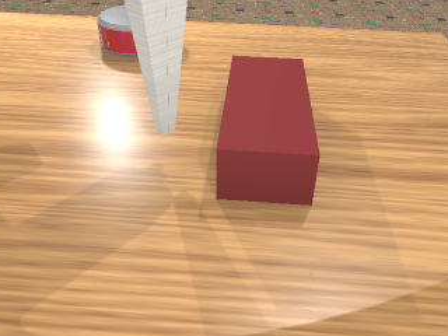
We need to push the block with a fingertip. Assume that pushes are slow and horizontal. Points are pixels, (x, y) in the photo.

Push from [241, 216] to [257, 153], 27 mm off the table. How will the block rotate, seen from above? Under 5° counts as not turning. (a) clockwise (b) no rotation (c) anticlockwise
b
